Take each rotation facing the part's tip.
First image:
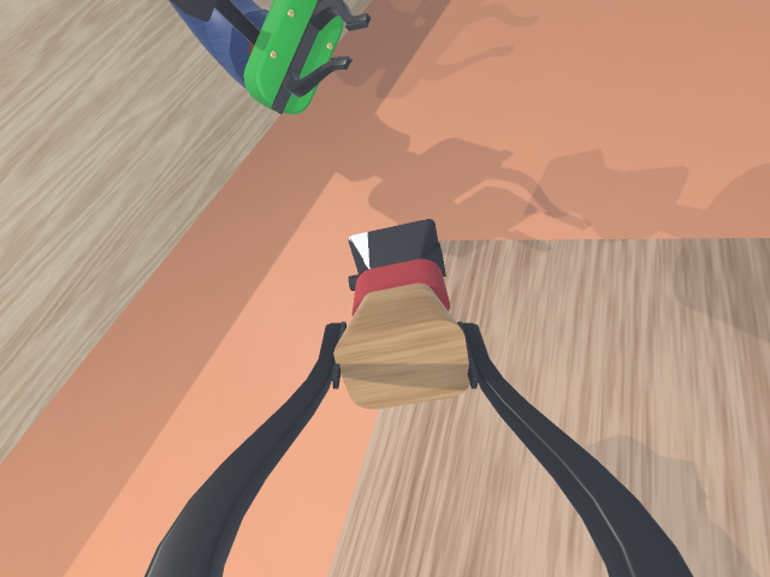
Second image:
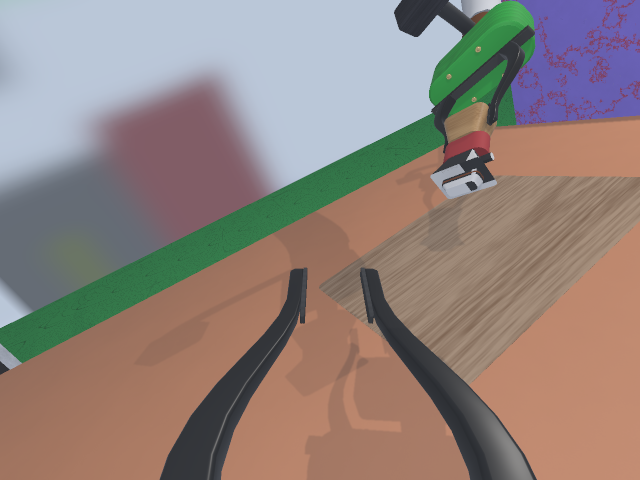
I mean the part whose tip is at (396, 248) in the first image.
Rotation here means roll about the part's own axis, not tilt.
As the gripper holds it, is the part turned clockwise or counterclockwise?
Clockwise
